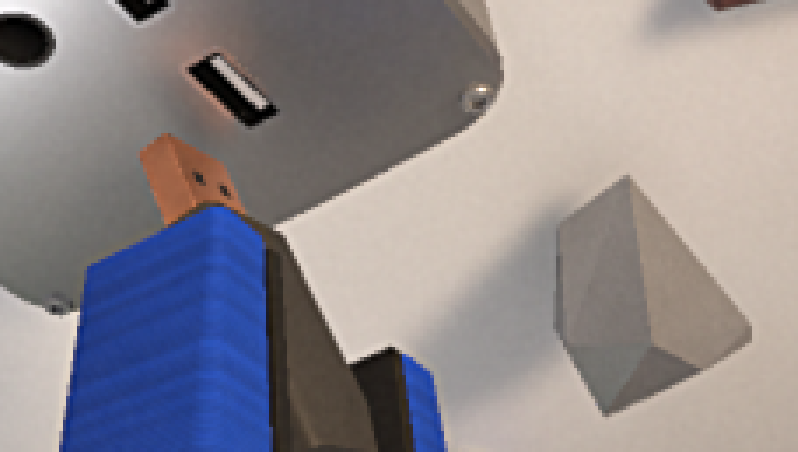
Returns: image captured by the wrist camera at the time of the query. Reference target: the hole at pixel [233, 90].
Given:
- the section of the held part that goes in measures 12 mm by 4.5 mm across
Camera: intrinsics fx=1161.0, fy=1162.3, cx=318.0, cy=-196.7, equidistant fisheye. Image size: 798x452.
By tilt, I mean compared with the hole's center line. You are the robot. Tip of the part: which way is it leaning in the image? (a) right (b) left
b
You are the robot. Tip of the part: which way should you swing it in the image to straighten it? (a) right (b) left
a
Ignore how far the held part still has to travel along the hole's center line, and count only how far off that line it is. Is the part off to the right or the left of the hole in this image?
The left
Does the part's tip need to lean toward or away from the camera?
It needs to lean away from the camera.
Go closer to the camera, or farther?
Closer.
